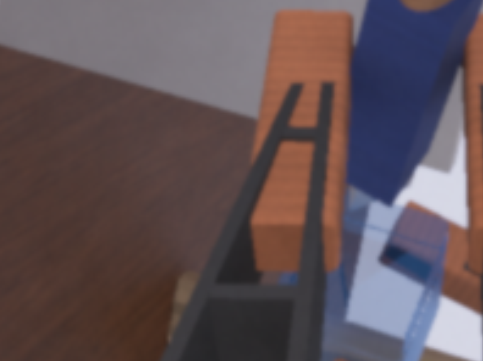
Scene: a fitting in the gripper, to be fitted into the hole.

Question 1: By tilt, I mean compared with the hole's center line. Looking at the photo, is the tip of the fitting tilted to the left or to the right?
To the left.
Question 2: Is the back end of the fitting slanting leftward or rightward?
It slants rightward.
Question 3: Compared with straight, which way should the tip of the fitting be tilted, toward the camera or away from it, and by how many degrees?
Toward the camera, 3.9°
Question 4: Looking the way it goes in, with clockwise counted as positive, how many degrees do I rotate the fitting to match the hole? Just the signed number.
-7.5
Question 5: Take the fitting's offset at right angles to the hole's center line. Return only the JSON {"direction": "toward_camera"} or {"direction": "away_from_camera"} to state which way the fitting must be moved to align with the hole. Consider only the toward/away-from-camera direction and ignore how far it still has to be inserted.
{"direction": "away_from_camera"}
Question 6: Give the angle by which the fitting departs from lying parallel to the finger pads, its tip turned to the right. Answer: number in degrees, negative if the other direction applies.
-11.1
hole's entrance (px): (364, 256)
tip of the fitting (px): (369, 184)
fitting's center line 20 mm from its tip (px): (397, 95)
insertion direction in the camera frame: [-0.06, 0.74, 0.67]
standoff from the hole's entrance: 21.9 mm
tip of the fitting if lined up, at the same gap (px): (367, 165)
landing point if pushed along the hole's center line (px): (366, 274)
